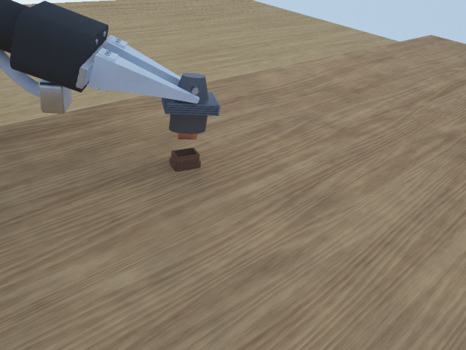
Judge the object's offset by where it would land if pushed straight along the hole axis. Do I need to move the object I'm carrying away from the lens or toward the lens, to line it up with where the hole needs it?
I need to move it toward the lens.
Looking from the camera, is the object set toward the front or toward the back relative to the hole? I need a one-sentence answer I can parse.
It is set toward the back.
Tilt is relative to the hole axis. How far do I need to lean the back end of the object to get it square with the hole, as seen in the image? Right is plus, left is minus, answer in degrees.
-4°
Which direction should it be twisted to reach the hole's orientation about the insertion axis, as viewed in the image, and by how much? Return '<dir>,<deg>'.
counterclockwise,12
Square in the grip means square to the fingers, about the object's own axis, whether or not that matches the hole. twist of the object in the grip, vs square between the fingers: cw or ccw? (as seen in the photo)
ccw
